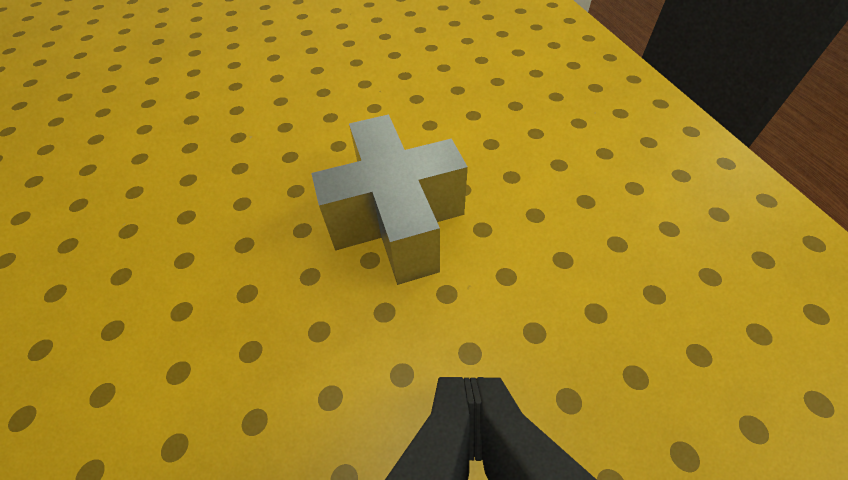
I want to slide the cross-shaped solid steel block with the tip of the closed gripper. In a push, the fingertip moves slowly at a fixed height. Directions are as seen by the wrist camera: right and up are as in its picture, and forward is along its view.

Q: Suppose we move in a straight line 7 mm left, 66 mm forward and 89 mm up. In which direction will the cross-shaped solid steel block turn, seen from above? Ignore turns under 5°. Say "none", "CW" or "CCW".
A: CCW

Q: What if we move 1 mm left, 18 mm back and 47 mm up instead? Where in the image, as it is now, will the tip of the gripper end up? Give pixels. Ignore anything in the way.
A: (474, 271)

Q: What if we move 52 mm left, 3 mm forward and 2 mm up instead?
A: (320, 394)
